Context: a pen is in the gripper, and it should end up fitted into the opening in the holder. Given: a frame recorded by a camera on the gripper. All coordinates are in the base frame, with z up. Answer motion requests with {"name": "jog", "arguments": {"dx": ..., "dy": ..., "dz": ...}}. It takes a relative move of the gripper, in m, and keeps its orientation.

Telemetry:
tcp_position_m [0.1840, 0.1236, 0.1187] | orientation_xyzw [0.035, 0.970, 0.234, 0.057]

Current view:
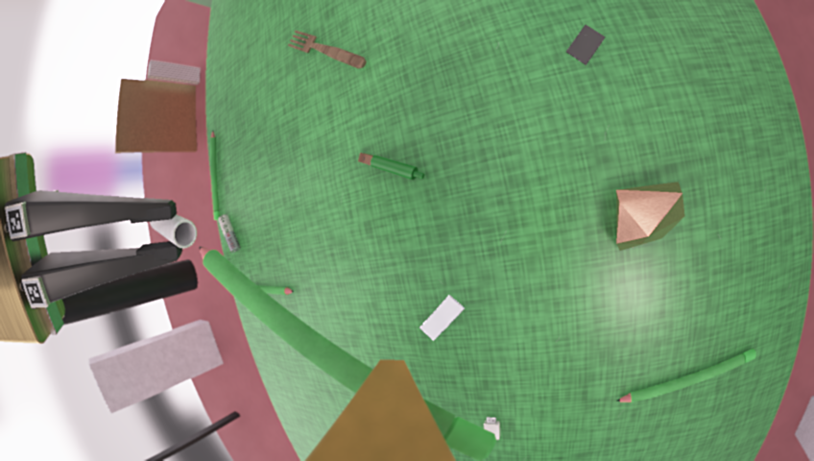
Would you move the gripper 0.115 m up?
{"name": "jog", "arguments": {"dx": 0.0000, "dy": 0.0000, "dz": 0.1150}}
